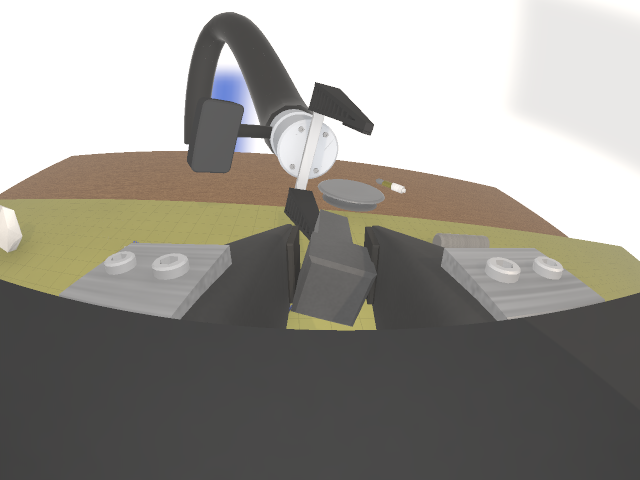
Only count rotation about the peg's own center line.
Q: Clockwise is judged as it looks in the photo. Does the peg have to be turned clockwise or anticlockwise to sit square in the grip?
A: Anticlockwise

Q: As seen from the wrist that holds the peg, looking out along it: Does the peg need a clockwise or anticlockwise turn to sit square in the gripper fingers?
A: Anticlockwise

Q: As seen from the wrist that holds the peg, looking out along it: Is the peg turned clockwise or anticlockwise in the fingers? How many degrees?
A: 16.9° clockwise
